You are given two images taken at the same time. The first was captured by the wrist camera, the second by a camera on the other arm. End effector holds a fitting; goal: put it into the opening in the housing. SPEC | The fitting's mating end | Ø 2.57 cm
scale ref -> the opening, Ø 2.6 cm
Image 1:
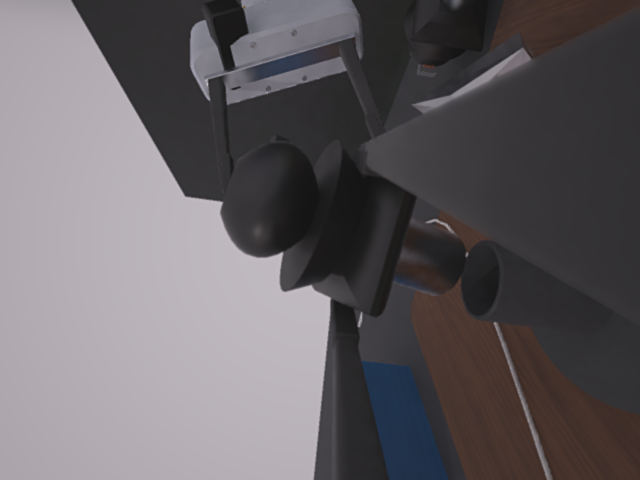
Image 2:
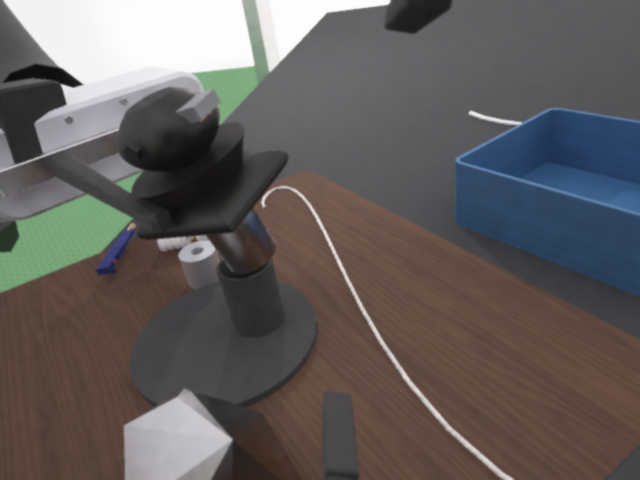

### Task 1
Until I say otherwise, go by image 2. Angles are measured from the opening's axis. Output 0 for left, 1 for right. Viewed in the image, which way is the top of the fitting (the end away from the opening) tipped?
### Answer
0
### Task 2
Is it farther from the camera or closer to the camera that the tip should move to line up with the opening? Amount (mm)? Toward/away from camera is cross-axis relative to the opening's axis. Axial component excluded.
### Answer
Farther, 10.6 mm
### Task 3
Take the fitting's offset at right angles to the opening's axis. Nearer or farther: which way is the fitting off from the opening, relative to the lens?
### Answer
Nearer
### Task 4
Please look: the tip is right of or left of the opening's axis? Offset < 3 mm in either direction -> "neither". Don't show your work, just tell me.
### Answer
Right
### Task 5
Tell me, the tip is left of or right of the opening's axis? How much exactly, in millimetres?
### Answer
Right, 5.4 mm
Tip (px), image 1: [443, 264]
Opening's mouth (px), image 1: [478, 279]
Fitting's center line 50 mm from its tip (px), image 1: [328, 223]
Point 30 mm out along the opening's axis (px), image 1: [397, 268]
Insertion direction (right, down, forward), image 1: [0.99, 0.13, 0.04]
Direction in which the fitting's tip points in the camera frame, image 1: [0.91, 0.31, 0.25]
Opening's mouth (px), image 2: [244, 263]
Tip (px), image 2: [253, 256]
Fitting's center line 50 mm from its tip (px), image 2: [197, 173]
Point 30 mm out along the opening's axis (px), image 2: [230, 212]
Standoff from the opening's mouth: 8.9 mm
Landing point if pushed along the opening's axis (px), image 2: [257, 271]
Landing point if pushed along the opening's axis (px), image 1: [465, 267]
